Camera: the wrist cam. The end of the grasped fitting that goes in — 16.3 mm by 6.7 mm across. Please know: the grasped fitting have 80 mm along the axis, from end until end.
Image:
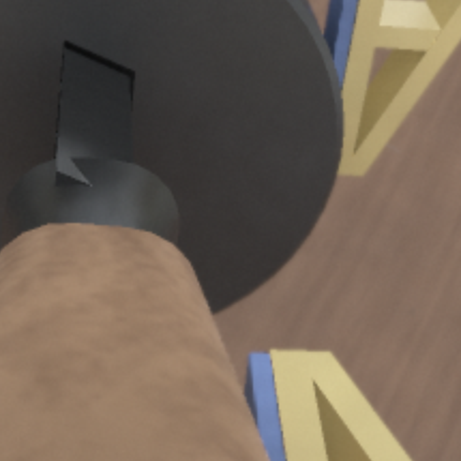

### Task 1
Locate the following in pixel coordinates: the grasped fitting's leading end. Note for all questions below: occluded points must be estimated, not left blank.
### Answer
(91,121)

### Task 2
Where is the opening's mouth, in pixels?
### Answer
(93,120)

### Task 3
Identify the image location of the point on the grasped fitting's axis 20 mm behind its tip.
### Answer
(89,225)

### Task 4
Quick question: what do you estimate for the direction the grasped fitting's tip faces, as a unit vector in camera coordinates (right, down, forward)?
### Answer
[0.00, -0.35, 0.94]

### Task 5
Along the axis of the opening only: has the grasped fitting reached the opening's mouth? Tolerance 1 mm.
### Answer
yes

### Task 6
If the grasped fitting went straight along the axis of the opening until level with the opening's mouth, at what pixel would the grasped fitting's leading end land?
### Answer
(91,120)

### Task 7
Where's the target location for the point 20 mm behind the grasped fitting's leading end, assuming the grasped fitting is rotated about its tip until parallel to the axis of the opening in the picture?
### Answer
(89,225)

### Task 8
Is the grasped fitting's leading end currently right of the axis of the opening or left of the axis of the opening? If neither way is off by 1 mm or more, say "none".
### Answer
none

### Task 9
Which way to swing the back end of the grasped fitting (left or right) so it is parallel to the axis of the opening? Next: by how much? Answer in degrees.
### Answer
0°

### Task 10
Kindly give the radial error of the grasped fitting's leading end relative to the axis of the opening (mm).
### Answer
0.2

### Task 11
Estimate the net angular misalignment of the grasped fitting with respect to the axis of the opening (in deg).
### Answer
0
